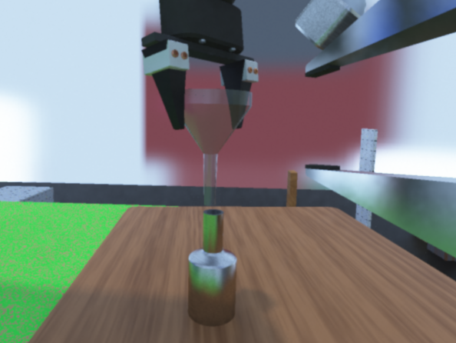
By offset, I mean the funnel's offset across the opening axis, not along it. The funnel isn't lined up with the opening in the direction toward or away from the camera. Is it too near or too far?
Too far
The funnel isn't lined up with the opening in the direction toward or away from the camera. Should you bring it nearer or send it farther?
Nearer
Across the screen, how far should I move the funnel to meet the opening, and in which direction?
3 mm to the right
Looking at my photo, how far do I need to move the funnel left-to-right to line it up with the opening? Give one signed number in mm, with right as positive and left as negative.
+3 mm
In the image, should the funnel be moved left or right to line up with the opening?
Right
